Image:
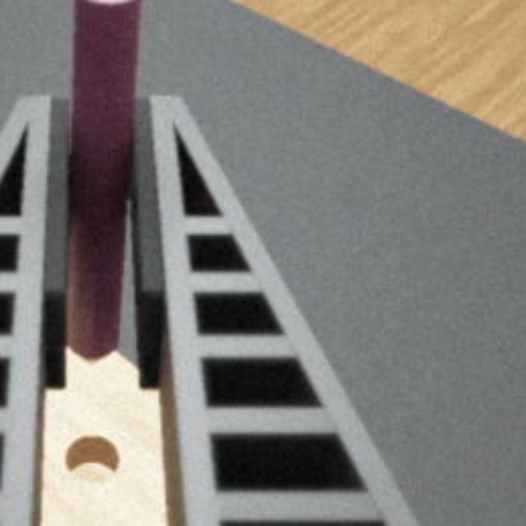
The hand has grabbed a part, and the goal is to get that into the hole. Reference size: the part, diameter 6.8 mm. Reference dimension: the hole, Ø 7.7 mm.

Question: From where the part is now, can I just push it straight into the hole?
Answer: Yes. It's lined up and straight, so guide it straight in.
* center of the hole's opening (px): [92, 458]
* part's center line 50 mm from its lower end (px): [106, 41]
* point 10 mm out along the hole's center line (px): [92, 413]
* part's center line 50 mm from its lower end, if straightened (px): [92, 41]
